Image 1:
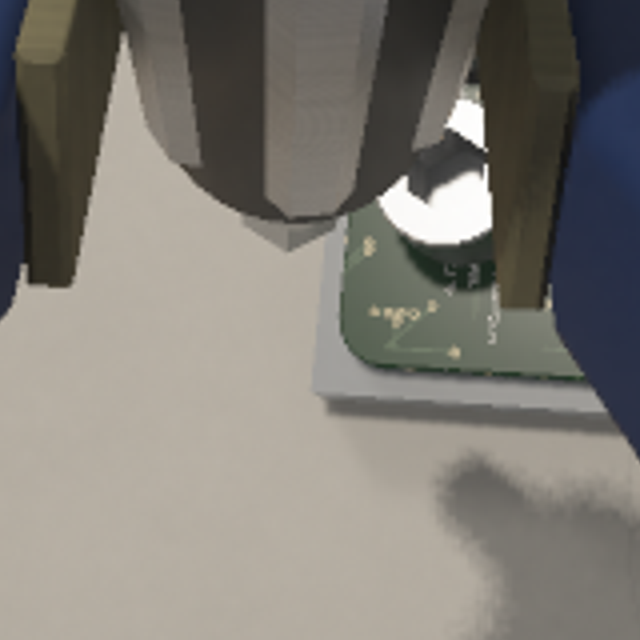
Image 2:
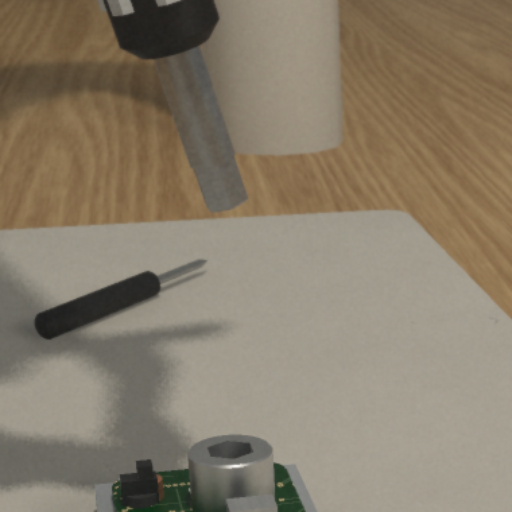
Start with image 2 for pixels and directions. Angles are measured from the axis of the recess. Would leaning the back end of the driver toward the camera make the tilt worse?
Yes
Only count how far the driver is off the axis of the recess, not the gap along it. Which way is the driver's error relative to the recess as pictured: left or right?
Right
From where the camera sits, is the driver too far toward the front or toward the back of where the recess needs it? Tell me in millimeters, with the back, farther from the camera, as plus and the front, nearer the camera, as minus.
+14.7 mm
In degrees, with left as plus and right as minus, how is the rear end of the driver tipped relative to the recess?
+15°
